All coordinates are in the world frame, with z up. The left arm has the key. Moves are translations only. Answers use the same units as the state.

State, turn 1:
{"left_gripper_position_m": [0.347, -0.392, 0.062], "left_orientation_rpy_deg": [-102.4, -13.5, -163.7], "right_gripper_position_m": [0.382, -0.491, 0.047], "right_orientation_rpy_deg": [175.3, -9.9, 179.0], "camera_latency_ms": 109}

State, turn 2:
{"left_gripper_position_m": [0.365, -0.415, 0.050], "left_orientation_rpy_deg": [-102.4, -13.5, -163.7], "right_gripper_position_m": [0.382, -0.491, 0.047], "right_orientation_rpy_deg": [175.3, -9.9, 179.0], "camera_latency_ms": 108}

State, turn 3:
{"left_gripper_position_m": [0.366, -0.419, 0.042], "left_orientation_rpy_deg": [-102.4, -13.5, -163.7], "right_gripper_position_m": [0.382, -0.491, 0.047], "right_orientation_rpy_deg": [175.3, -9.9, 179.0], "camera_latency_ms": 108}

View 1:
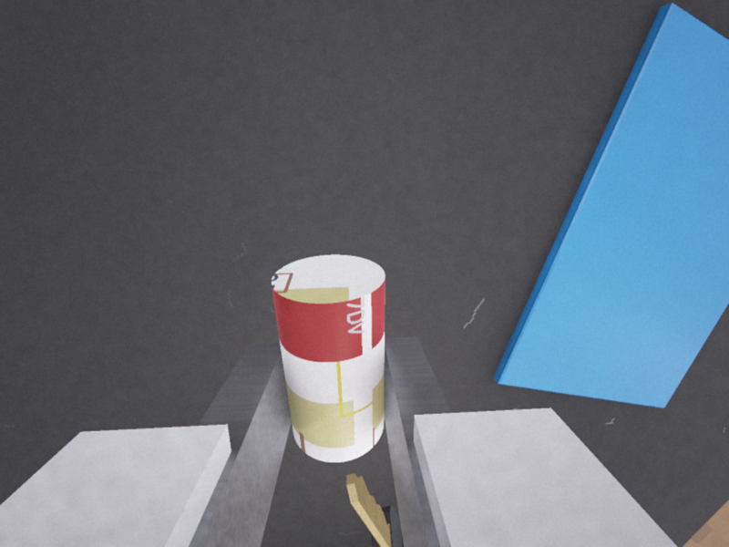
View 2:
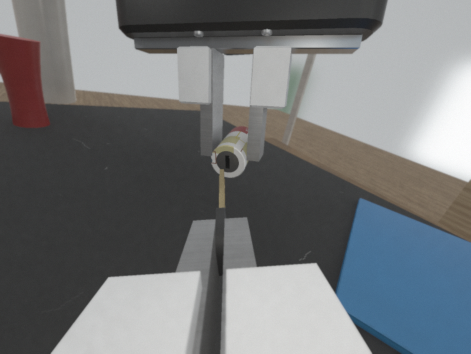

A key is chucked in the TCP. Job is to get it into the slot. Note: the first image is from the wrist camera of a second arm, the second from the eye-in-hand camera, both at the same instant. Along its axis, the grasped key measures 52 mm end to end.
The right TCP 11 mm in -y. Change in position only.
[0.000, -0.011, 0.000]
